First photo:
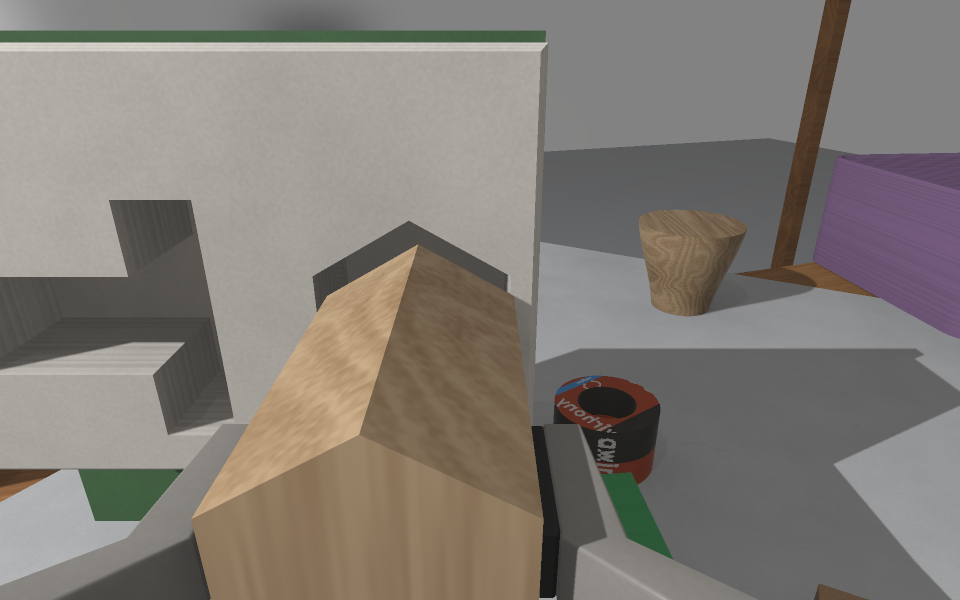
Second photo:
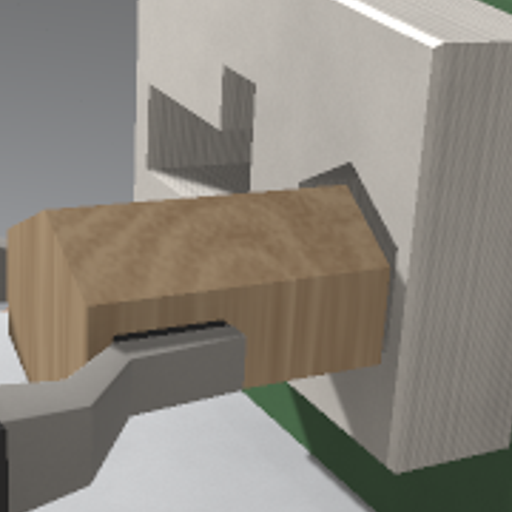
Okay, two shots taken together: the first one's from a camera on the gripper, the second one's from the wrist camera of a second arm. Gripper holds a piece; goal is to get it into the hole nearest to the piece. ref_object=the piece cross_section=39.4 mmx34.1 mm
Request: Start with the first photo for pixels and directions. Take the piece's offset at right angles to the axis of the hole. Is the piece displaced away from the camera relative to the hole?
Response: Yes
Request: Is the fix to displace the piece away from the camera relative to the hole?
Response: No
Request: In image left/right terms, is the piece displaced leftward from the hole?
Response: No
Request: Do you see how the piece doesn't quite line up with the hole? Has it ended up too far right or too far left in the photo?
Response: It's ended up too far right.
